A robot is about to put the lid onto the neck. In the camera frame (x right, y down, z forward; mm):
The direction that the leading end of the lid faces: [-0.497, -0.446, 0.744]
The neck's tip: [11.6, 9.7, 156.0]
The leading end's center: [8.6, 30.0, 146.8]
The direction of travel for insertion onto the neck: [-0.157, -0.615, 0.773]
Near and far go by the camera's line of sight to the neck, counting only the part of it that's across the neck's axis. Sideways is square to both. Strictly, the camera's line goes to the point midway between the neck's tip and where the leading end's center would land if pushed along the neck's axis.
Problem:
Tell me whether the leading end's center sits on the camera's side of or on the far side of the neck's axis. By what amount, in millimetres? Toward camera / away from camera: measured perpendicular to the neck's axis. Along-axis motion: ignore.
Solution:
8.4 mm to the far side

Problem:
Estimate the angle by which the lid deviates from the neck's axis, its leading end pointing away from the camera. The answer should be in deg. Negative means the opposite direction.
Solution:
2

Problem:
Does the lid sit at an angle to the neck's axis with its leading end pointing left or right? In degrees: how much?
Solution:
22 degrees left

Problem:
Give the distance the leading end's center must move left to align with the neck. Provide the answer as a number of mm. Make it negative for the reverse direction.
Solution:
-8.3
